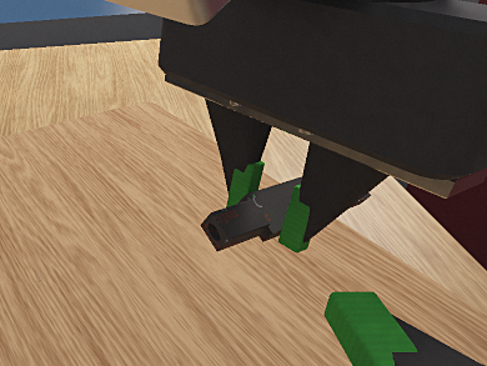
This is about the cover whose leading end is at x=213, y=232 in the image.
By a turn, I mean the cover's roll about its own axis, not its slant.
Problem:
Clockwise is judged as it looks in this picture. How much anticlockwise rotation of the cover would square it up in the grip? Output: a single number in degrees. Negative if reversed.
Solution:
+29

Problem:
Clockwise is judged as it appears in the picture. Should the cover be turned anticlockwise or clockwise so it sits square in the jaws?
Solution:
anticlockwise

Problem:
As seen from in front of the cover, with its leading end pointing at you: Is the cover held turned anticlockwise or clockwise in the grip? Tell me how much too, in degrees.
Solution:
29 deg clockwise
